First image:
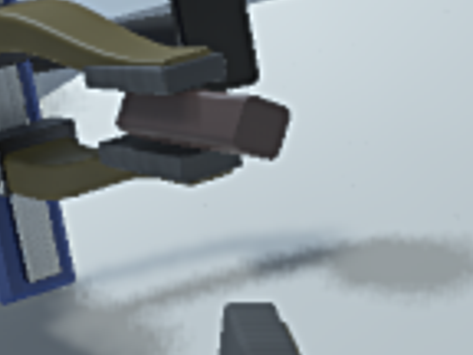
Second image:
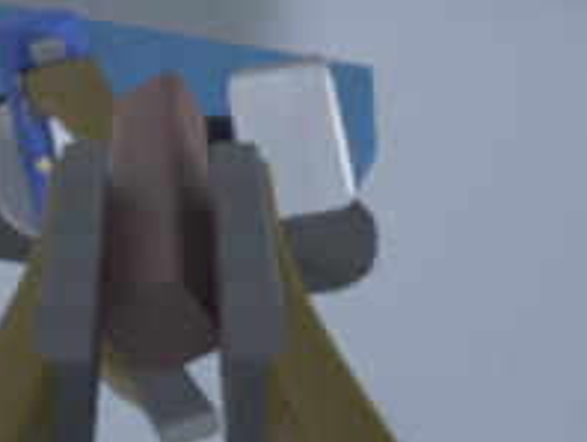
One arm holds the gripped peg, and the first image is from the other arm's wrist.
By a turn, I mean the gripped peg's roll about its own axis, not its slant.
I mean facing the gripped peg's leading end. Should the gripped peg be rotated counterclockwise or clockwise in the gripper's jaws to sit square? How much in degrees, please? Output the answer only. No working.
Counterclockwise, 31°

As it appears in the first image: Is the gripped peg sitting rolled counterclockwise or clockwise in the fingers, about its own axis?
Clockwise

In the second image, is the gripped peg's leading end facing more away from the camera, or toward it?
Away
